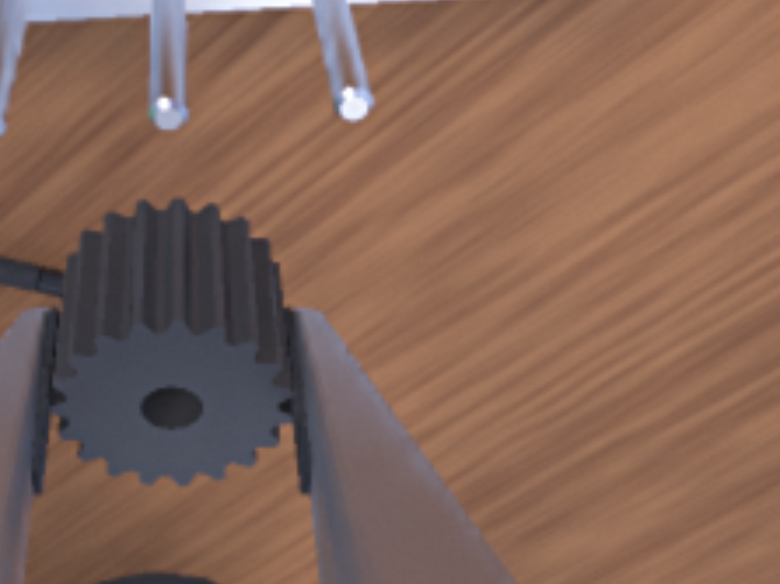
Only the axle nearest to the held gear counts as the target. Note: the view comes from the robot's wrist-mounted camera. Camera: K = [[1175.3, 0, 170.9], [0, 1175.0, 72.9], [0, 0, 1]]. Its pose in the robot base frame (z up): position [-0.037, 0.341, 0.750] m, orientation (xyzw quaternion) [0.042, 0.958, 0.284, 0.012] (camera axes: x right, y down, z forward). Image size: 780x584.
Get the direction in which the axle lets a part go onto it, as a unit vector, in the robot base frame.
[0.00, 0.00, -1.00]

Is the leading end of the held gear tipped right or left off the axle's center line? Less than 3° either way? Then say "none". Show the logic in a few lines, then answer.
Leading end at (172, 280)
20 mm back along its center line: (171, 403)
If it were straight, that would be at (172, 402)
The difference has a component of 0.6 px left
At about 8.78 px/mm, that's 0.6 / 8.78 = 0.1 mm
Its back end leans asin(0.1 / 20) = 0° that way
Final answer: none

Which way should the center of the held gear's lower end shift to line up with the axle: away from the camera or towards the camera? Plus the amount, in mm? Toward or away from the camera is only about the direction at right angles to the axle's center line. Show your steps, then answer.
Leading end at (172, 280), axle at (168, 119)
Gap along the axis ≈ 42.9 mm
Pushed straight on, it lands at (172, 93)
Its miss has a component of 25.3 px towards the camera
Scale that way ≈ 5.15 px/mm
Offset = 25.3 / 5.15 = 4.9 mm
Final answer: 4.9 mm away

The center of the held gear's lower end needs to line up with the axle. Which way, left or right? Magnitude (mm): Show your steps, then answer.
Leading end at (172, 280), axle at (168, 119)
Gap along the axis ≈ 42.9 mm
Pushed straight on, it lands at (172, 93)
Its miss has a component of 3.7 px right
Scale that way ≈ 6.26 px/mm
Offset = 3.7 / 6.26 = 0.6 mm
Final answer: 0.6 mm left

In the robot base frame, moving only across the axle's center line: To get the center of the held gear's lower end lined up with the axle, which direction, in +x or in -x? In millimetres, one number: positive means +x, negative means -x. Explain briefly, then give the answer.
Move right ≈ -0.6 mm, along [-1.00, 0.09, 0.00]
Move away from the camera ≈ 4.9 mm, along [0.09, 1.00, 0.00]
x: -0.6 × -1.0 + 4.9 × 0.09 = 1.0 mm
Final answer: 1.0

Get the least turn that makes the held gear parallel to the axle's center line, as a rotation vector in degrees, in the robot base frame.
[0, 0, 0]
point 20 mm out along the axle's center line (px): (167, 197)
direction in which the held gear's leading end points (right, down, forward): [0.00, -0.55, 0.84]
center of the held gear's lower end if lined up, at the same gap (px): (167, 308)
